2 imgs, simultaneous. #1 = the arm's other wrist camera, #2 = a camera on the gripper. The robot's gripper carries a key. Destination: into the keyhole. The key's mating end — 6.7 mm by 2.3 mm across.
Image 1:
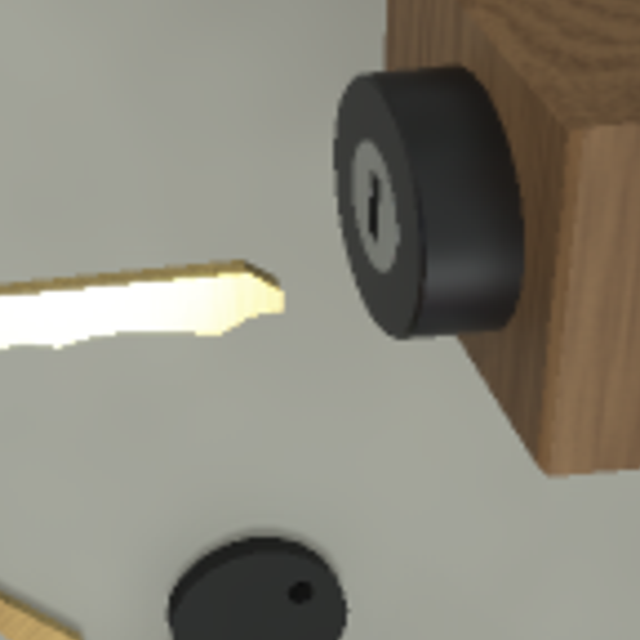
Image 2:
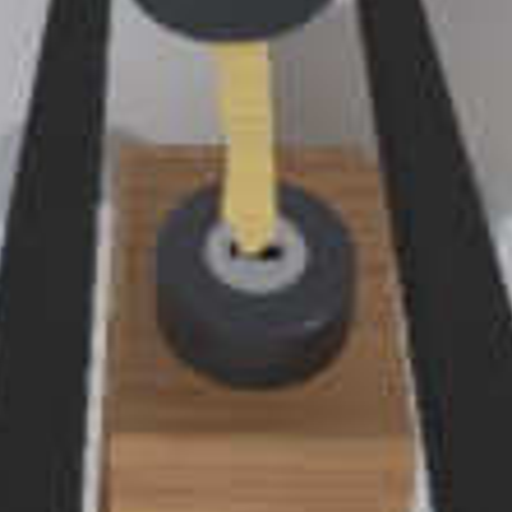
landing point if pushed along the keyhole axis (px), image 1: (411, 281)
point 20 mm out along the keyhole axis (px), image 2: (260, 132)

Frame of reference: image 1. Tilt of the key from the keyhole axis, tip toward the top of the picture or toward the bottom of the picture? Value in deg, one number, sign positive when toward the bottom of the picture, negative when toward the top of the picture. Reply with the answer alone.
-0.4
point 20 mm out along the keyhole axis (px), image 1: (170, 225)
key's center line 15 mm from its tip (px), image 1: (117, 309)

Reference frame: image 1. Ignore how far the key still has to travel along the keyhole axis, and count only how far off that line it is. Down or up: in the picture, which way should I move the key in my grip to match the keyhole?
up
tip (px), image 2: (248, 247)
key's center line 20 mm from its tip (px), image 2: (241, 108)
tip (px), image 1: (279, 293)

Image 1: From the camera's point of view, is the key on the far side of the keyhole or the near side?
The near side
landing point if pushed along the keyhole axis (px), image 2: (246, 321)
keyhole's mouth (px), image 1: (374, 205)
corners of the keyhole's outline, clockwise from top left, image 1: (371, 167), (380, 181), (377, 243), (368, 229)

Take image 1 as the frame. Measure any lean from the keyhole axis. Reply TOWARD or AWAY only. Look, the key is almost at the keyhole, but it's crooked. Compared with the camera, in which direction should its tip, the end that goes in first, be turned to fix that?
AWAY
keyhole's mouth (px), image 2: (256, 251)

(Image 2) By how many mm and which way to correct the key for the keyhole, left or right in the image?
0.9 mm right

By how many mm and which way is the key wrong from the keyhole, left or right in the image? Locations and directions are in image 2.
0.9 mm left

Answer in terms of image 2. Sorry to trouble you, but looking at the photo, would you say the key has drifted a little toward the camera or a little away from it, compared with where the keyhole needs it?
toward

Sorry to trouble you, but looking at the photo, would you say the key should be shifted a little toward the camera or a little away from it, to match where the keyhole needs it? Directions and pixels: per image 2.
away

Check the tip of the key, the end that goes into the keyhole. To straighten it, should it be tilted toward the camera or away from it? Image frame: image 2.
Away from it

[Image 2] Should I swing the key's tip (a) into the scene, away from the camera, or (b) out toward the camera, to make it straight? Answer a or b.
a
